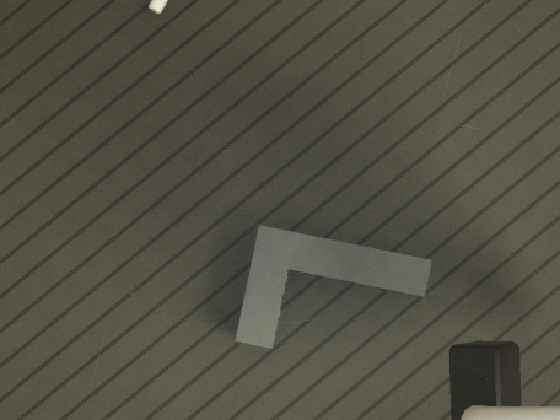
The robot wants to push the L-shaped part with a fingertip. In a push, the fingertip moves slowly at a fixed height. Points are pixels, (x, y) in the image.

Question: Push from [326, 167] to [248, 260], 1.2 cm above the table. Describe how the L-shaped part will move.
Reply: It slides, and turns counterclockwise by about 30° (seen from above).
